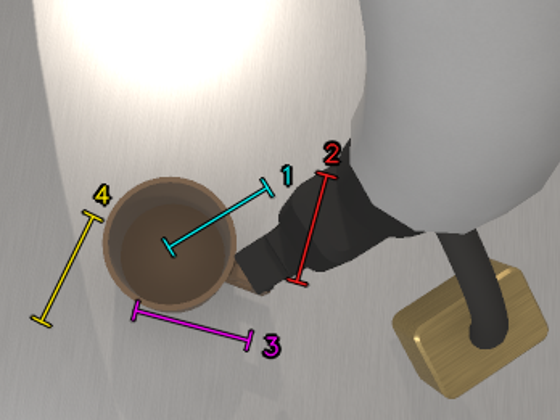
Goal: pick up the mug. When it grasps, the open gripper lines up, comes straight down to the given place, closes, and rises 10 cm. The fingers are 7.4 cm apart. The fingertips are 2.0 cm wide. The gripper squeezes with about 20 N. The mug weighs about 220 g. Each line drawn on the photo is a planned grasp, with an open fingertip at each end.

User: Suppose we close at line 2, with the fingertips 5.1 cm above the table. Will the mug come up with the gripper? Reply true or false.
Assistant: false
